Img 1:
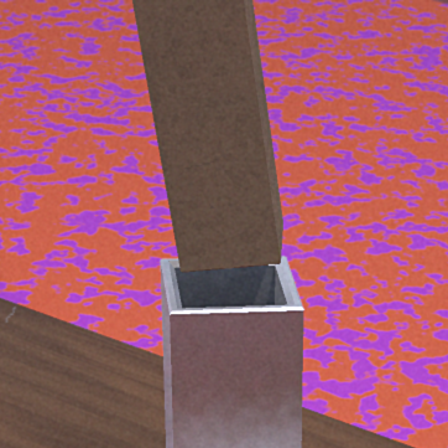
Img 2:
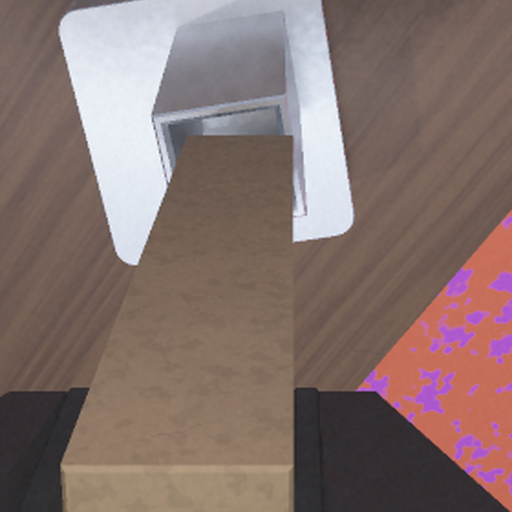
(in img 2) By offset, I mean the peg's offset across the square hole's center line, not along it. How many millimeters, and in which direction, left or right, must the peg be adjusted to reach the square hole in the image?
1.8 mm, left

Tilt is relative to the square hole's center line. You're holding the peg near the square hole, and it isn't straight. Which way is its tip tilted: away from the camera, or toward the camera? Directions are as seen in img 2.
away

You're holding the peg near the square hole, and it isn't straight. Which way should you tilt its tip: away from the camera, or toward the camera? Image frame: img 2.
toward

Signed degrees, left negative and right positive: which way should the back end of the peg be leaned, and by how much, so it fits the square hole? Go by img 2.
+2°

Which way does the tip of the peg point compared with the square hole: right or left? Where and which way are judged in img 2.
Right

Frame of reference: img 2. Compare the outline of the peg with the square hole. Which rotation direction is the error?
Clockwise
